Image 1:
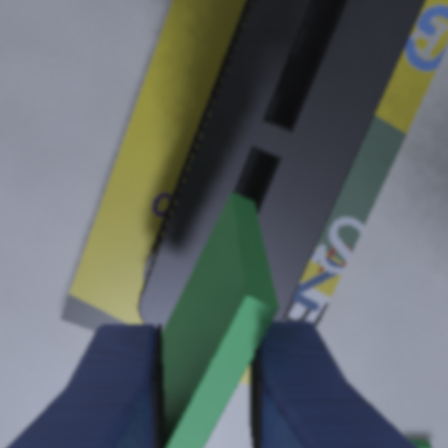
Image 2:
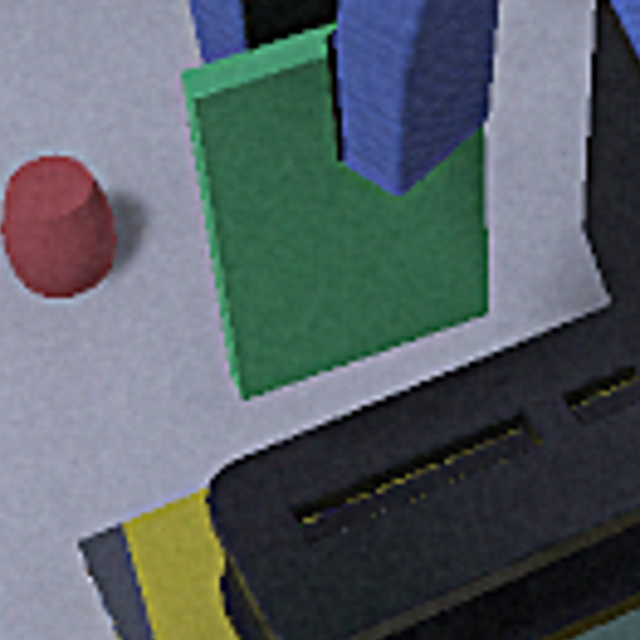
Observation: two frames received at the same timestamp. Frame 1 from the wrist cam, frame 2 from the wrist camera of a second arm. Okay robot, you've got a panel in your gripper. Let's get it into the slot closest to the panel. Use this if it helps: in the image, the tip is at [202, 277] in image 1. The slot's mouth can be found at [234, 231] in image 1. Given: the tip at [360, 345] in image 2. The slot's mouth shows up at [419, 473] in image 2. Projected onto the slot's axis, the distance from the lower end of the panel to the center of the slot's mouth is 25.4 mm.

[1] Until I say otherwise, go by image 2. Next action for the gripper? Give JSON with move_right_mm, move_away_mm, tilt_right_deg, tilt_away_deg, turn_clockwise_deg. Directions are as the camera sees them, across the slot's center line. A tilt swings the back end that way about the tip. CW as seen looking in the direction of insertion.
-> {"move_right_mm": 7.2, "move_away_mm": -3.2, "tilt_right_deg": 1, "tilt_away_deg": 0, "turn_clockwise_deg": -4}

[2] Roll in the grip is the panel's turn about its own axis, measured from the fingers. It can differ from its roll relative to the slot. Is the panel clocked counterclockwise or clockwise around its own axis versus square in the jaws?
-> Clockwise

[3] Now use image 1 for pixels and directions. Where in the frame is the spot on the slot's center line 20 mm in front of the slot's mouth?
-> [238, 256]

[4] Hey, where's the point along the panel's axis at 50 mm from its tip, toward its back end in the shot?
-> [204, 387]

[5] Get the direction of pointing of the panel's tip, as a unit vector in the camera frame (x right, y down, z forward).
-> [-0.02, -0.38, 0.92]

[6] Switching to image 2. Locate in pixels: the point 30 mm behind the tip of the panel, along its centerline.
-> [346, 196]

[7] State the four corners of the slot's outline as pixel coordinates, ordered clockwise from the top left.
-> [292, 507], [522, 409], [543, 440], [310, 540]

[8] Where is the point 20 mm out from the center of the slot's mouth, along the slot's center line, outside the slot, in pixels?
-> [415, 386]

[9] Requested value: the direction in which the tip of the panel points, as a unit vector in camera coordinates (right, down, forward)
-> [0.10, 0.73, 0.67]

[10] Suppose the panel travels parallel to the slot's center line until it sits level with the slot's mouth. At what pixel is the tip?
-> [368, 456]

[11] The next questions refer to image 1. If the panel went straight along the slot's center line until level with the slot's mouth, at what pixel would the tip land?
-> [201, 242]
